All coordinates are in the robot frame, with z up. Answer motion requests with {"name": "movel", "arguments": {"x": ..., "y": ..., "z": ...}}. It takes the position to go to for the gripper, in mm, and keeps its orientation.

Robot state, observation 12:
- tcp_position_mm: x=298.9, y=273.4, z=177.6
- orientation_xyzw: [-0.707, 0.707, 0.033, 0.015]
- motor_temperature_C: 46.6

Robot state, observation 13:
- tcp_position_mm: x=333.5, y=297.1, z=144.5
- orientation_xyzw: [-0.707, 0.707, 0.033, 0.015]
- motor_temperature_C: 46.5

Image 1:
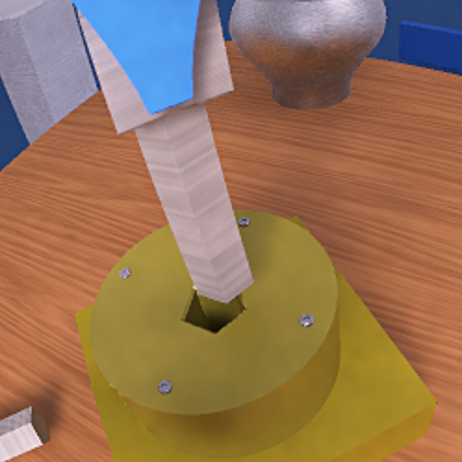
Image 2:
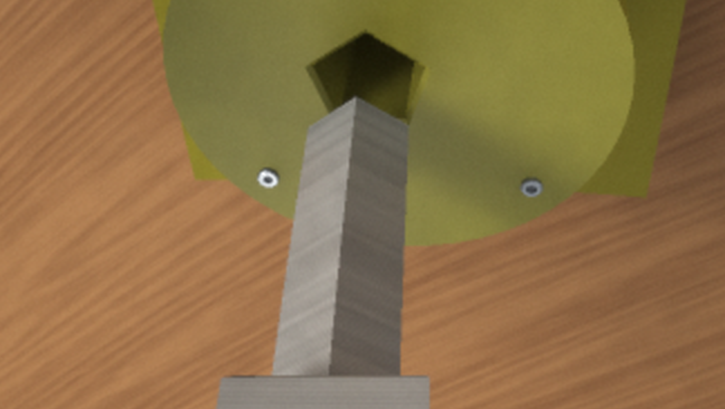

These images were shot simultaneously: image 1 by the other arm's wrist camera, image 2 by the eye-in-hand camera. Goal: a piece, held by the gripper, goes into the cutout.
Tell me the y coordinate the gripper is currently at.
297.1 mm
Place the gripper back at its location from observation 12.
{"name": "movel", "arguments": {"x": 298.9, "y": 273.4, "z": 177.6}}
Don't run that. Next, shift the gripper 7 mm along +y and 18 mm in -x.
{"name": "movel", "arguments": {"x": 315.5, "y": 304.1, "z": 144.5}}
